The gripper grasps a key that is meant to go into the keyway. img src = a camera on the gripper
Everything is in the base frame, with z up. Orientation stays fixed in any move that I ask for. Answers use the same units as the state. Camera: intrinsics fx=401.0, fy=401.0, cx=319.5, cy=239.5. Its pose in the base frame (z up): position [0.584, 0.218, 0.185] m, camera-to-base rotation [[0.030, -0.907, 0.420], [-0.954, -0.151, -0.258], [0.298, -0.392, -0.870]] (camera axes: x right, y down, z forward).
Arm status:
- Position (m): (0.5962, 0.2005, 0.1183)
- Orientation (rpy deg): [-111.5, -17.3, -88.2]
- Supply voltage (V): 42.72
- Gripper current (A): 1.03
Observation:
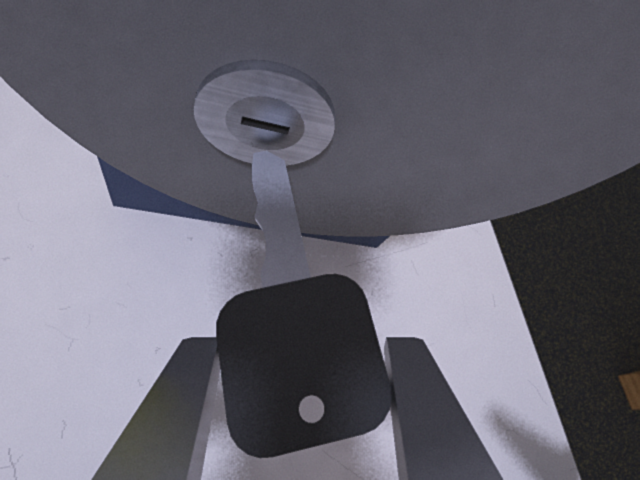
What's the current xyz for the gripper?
(0.5962, 0.2005, 0.1183)
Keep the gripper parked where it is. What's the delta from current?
(0.0000, 0.0000, 0.0000)
